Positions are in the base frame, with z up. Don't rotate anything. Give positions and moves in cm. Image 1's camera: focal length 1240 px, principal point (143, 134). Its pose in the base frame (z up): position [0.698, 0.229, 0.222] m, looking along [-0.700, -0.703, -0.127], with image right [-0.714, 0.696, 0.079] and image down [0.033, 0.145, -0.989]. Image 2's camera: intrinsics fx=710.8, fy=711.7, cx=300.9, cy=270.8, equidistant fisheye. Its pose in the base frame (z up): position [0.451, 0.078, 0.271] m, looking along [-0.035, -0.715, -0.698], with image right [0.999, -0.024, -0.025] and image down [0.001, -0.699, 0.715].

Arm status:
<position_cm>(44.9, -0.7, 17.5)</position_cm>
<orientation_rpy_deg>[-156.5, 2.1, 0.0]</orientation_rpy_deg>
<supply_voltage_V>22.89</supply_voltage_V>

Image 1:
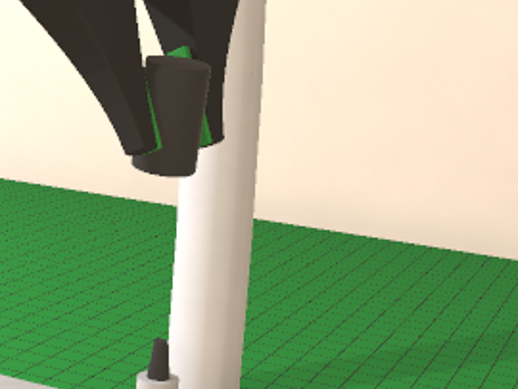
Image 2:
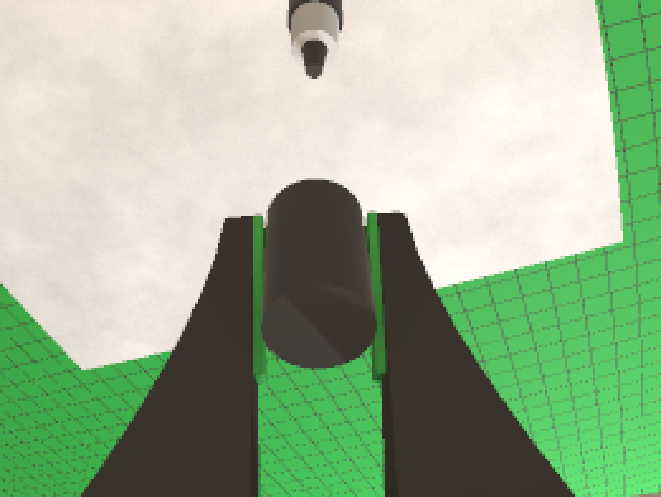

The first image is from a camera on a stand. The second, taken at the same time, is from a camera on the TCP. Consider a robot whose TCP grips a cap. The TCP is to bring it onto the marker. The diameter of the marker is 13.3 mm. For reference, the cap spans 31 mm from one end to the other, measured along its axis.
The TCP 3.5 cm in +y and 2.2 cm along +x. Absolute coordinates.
(47.1, 2.8, 17.5)
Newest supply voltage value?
22.89 V
